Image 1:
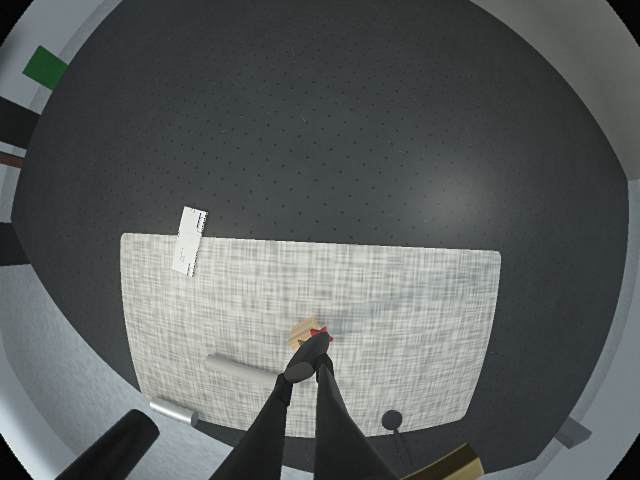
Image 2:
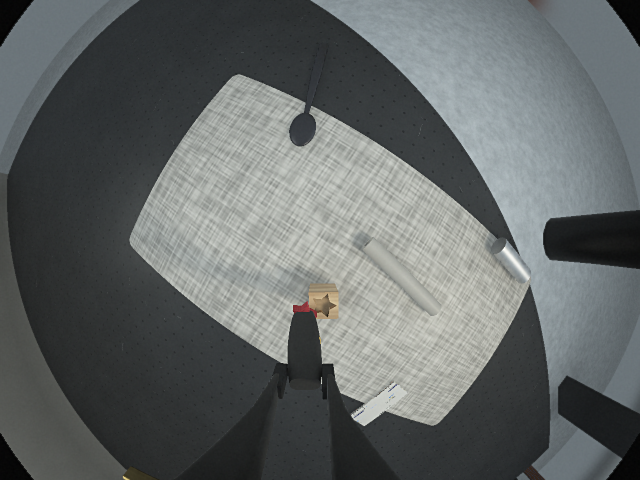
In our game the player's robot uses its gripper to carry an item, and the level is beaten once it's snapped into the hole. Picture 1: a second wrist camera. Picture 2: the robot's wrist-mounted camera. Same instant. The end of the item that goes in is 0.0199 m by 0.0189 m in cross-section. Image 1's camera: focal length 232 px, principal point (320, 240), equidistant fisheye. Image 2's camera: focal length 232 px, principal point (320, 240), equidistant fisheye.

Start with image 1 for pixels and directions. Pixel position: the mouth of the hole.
(306, 346)
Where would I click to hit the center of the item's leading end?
(321, 336)
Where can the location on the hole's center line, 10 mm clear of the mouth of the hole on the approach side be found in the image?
(306, 352)
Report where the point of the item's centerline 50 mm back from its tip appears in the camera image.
(310, 354)
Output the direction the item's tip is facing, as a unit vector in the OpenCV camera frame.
[0.15, 0.16, 0.98]
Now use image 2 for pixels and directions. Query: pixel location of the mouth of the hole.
(323, 305)
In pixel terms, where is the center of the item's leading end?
(303, 310)
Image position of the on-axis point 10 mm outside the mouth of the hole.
(324, 309)
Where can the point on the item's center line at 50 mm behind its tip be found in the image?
(304, 348)
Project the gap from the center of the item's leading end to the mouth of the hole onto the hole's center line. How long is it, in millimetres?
2 mm
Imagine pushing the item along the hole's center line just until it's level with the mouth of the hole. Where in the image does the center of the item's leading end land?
(304, 310)
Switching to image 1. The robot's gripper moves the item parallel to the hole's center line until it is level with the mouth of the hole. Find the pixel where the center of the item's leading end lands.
(321, 335)
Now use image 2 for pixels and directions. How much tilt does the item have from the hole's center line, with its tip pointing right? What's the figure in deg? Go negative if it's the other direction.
-4
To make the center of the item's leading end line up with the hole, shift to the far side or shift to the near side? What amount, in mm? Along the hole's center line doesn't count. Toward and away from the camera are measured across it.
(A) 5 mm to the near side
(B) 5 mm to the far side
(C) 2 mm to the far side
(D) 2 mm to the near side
A
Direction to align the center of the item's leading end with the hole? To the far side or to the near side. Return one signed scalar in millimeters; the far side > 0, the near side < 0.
-5
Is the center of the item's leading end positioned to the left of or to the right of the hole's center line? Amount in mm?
Left, 16 mm
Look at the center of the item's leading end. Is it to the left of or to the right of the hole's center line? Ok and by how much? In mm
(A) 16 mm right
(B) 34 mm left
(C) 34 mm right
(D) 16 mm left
D
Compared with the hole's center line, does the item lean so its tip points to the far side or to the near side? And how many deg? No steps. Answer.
Near side, 12°
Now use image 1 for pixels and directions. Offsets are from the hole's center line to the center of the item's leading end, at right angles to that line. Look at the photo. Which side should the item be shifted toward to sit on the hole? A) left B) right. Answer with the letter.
A
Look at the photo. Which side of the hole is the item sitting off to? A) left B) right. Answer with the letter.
B
